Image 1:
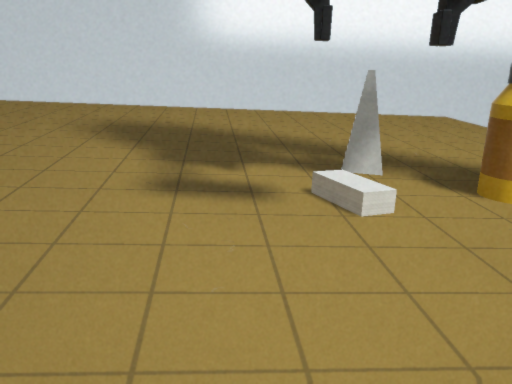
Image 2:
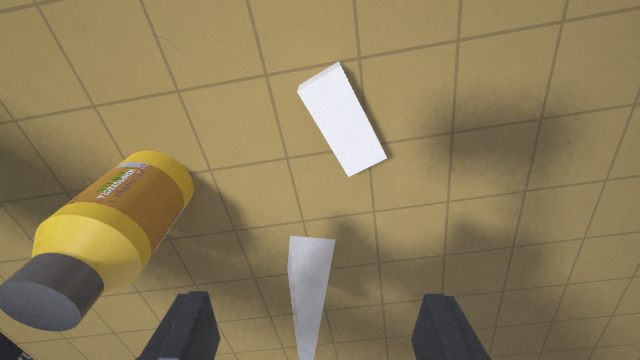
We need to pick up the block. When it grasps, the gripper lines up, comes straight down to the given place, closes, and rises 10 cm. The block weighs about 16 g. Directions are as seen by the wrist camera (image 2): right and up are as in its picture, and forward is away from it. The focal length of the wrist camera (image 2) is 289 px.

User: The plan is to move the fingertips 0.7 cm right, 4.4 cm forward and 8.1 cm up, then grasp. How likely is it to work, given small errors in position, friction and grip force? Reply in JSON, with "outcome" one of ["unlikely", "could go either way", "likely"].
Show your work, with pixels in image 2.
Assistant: Open fingertips: (263, 101) and (399, 103)
Their height above the table: 1.8 cm
Way in: clear.
Between the pads: nothing. They close 0.4 cm short of it.
Answer: {"outcome": "unlikely"}

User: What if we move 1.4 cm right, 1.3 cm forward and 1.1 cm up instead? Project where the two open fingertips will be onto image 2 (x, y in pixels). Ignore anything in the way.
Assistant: (265, 268) and (441, 270)

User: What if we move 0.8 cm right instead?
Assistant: (241, 315) and (442, 317)

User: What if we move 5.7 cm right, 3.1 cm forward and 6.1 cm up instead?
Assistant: (374, 139) and (524, 141)

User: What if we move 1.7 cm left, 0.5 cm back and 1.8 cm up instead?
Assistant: (153, 264) and (365, 266)

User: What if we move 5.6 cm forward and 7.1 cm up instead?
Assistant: (254, 127) and (380, 129)
